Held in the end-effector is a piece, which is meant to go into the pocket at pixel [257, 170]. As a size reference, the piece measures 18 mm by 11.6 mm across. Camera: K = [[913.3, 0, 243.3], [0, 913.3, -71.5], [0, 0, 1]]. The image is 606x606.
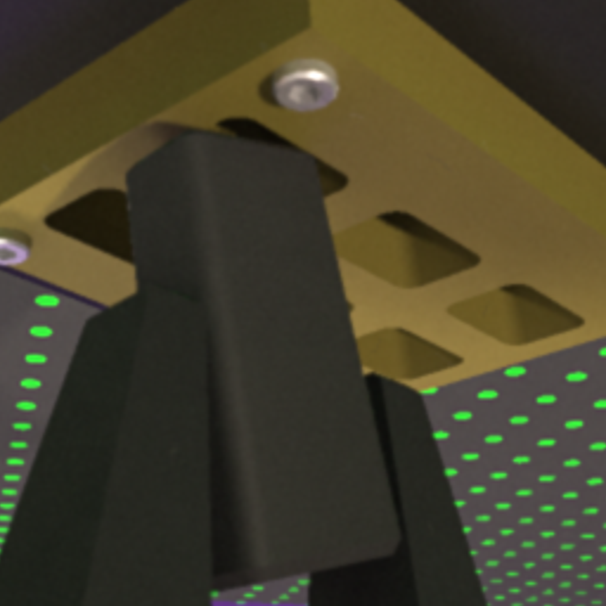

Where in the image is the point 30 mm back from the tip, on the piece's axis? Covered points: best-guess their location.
x=277, y=497

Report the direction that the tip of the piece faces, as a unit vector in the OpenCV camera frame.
[-0.17, -0.80, 0.57]

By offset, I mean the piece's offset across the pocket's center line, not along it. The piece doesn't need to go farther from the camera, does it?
Yes, it does.

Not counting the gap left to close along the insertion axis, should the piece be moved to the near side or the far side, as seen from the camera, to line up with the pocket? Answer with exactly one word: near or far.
far

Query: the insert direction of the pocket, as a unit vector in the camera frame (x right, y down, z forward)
[-0.01, -0.70, 0.71]

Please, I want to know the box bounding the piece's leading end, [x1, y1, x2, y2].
[129, 127, 307, 184]

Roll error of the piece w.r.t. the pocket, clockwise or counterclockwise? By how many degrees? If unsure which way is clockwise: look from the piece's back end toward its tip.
counterclockwise, 5°

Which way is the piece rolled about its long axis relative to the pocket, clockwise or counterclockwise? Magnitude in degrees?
counterclockwise, 5°

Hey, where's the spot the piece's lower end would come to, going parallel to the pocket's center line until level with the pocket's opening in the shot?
x=221, y=140

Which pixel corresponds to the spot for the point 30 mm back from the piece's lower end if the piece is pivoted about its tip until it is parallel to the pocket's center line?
x=216, y=492

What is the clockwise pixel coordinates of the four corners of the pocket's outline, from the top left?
x=151, y=157, x=239, y=110, x=358, y=182, x=272, y=221

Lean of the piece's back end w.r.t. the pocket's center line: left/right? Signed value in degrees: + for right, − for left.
9

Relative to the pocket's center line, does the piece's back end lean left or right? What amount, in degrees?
right, 9°

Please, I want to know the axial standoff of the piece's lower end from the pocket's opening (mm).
2.1 mm

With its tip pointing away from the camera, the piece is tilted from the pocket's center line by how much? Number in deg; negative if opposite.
-10

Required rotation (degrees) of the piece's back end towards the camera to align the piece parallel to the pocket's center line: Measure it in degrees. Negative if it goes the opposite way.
10

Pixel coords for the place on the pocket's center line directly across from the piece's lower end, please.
x=257, y=187

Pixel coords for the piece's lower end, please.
x=220, y=158
